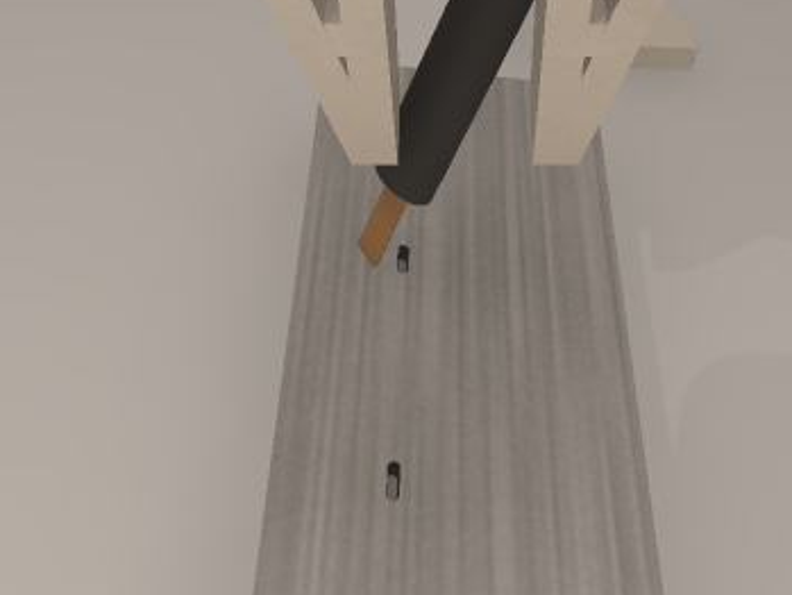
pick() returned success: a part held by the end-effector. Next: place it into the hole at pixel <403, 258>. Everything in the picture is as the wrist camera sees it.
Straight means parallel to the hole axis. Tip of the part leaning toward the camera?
Yes
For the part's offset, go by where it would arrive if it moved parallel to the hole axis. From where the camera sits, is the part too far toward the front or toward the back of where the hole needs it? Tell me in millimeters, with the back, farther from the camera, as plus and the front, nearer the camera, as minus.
-12 mm
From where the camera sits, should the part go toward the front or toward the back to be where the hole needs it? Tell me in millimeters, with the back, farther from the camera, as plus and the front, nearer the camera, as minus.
+12 mm
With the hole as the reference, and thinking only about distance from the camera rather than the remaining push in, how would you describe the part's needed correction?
Further from the camera
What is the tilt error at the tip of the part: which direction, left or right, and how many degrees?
Left, 15.4°
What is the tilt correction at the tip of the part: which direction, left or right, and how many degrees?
Right, 15.4°
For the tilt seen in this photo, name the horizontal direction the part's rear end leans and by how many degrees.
Right, 15.4°
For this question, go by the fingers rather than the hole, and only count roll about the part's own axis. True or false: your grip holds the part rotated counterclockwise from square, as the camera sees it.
True
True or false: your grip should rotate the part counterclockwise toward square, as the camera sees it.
False
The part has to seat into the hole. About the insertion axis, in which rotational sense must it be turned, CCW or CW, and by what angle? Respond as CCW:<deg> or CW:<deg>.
CW:28.6
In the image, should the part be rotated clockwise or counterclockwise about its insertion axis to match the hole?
clockwise
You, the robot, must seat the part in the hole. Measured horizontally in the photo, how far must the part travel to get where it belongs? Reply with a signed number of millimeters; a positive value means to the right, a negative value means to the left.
+4 mm
